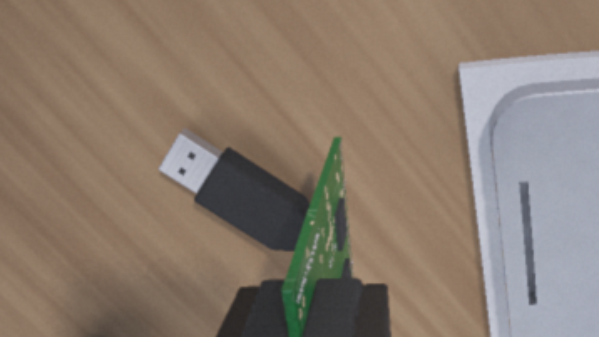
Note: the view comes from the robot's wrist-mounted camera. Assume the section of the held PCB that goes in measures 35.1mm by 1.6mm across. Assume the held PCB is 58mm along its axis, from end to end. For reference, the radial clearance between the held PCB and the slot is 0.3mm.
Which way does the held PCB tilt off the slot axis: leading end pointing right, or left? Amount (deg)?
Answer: 0.0°

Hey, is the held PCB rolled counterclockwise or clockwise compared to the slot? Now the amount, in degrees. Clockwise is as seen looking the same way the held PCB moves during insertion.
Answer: 6.4° clockwise

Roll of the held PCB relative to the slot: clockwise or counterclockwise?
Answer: Clockwise

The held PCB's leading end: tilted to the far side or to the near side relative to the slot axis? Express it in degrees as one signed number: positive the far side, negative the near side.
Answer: 0.0

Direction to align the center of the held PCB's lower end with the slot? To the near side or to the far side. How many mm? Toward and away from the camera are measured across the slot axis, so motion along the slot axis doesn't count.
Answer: 18.6 mm to the far side

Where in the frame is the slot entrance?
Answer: (528, 246)

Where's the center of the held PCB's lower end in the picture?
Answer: (344, 211)

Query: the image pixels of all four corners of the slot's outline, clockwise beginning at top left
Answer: (518, 182), (528, 181), (537, 304), (528, 305)

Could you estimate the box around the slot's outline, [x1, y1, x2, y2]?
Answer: [518, 181, 537, 305]

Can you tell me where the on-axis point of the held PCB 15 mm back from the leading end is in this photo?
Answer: (335, 246)

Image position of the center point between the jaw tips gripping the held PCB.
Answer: (317, 327)

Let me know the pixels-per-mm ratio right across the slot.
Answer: 4.0

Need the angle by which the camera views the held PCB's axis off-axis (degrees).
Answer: 28.5

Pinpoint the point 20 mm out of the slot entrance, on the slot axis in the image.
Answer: (536, 290)

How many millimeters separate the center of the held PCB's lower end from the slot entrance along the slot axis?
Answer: 18.6 mm

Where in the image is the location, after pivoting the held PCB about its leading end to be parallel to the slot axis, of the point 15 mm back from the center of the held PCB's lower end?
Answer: (335, 246)

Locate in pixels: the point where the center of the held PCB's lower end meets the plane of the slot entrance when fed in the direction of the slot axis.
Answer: (353, 175)
